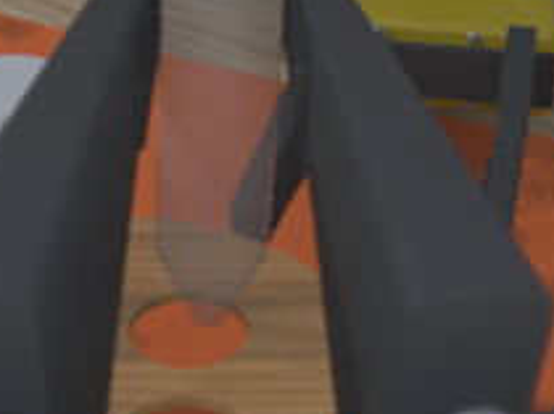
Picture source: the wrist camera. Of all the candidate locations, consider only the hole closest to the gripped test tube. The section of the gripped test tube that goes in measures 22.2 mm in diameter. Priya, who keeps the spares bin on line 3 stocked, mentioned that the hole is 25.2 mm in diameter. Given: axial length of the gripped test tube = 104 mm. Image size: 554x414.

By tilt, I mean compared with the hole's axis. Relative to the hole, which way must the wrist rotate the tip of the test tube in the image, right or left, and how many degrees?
Right, 2 degrees

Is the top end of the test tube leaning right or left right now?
Right

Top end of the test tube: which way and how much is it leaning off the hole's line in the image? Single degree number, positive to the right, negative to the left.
2°

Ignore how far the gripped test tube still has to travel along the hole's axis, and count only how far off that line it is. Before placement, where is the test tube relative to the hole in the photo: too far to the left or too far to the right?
It's too far to the right.
